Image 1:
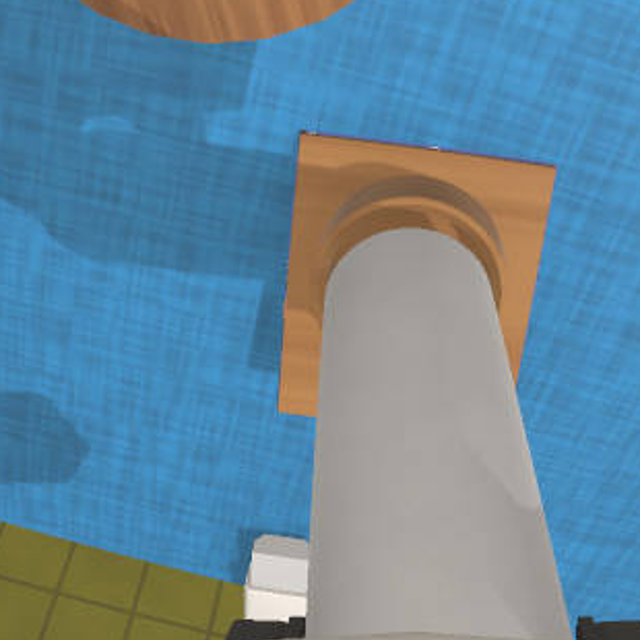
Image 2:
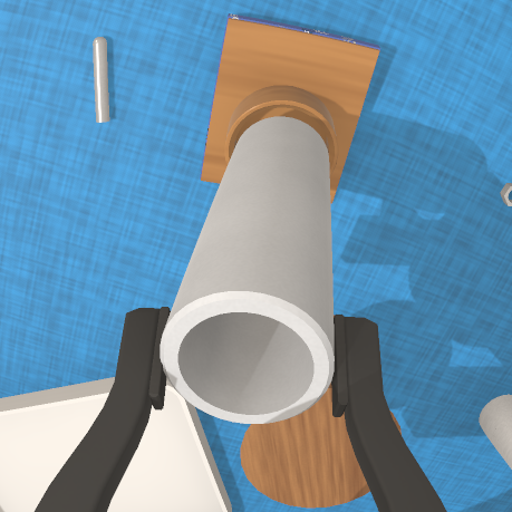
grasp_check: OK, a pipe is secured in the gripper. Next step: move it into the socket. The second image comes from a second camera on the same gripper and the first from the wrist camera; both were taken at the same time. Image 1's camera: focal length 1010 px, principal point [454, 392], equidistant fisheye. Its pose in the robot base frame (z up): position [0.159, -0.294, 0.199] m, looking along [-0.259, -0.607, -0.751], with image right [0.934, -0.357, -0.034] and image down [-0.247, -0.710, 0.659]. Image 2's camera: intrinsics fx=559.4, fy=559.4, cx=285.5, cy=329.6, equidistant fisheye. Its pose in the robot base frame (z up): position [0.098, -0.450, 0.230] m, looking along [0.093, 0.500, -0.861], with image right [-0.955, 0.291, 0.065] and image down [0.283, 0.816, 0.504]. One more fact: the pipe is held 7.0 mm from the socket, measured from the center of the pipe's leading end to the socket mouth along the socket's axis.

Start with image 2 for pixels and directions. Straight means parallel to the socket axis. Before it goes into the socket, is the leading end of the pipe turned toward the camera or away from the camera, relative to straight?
away
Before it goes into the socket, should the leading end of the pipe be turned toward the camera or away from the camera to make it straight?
toward
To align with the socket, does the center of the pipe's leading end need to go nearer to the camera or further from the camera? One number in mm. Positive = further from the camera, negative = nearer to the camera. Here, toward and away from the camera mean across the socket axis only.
0
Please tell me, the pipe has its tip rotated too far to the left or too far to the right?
Too far to the right.
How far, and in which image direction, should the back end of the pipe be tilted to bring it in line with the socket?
4° to the right
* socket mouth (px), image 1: [408, 292]
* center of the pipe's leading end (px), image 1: [408, 304]
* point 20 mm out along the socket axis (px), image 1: [404, 331]
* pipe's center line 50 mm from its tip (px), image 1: [420, 448]
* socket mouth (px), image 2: [281, 153]
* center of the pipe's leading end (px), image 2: [281, 162]
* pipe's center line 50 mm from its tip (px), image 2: [269, 225]
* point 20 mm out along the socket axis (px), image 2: [282, 178]
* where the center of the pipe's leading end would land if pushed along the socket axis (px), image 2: [281, 153]
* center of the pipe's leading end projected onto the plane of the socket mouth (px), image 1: [409, 292]
